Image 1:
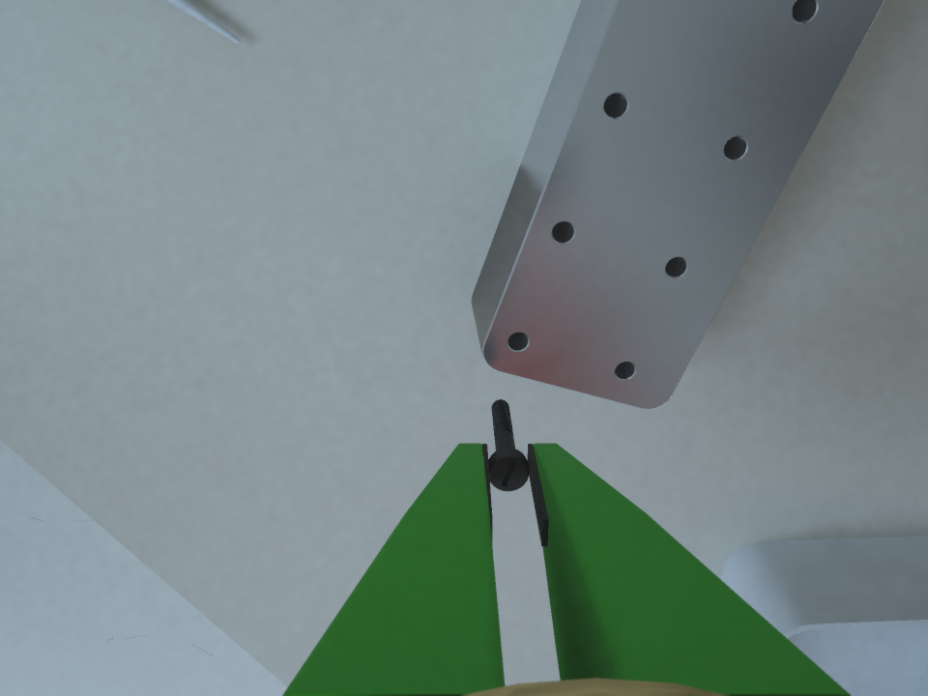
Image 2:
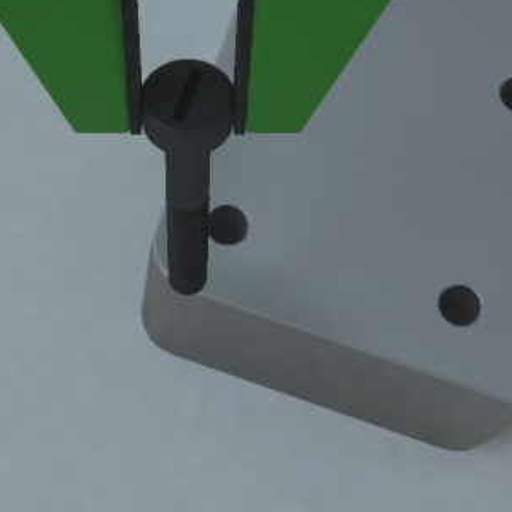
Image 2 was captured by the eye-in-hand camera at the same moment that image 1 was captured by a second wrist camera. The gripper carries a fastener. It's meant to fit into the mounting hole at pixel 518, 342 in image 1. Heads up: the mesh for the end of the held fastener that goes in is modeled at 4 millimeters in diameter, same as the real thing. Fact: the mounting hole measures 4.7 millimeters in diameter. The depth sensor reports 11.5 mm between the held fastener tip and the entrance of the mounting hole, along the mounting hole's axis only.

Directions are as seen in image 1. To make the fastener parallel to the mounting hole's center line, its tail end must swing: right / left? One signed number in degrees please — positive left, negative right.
-2

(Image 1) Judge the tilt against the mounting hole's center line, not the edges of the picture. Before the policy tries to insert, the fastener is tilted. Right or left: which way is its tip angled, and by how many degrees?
Right, 2 degrees

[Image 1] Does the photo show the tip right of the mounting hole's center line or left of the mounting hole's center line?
Left

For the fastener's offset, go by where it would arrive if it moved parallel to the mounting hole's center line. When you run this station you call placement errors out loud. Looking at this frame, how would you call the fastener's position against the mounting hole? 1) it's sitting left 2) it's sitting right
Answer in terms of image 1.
1

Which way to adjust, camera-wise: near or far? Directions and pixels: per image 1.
Near.

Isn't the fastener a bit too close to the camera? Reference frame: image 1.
No

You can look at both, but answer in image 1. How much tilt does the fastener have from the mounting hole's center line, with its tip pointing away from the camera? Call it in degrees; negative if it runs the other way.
+11
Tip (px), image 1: x=500, y=407
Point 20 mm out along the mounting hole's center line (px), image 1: x=532, y=386
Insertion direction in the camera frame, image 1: [-0.08, -0.47, 0.88]
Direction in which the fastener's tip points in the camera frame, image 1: [0.00, -0.31, 0.95]
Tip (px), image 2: x=187, y=278
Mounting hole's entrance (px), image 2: x=227, y=223
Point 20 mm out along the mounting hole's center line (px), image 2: x=249, y=152
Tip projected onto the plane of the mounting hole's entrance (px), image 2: x=179, y=310
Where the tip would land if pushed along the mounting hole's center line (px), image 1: x=494, y=381

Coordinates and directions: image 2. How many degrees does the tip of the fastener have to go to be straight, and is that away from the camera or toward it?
8°, away from the camera
